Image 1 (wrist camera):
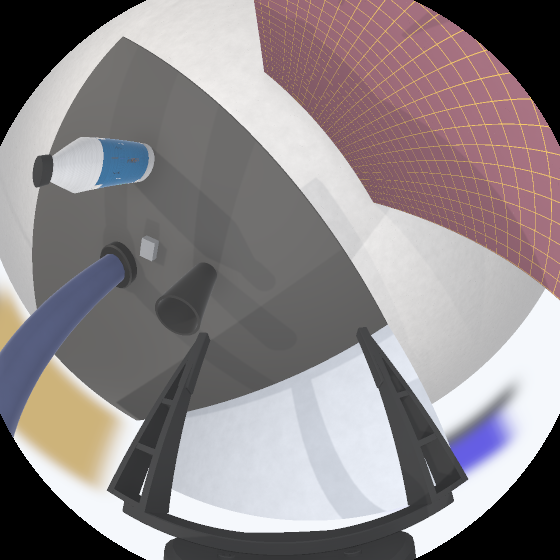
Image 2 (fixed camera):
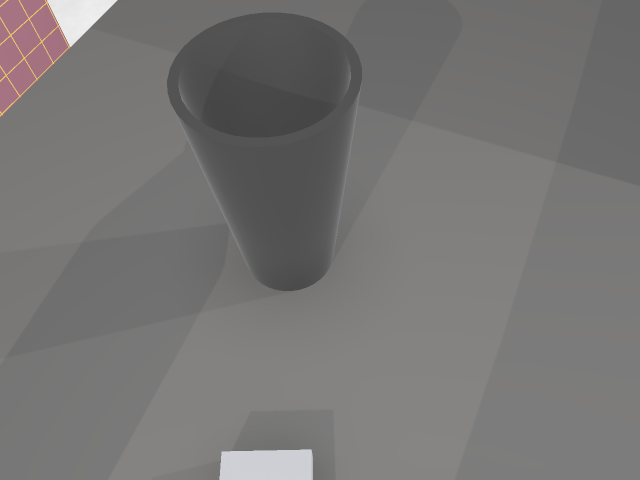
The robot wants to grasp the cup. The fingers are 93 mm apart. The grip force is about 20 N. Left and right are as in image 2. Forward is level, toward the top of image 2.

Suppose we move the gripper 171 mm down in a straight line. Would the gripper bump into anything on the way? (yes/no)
no
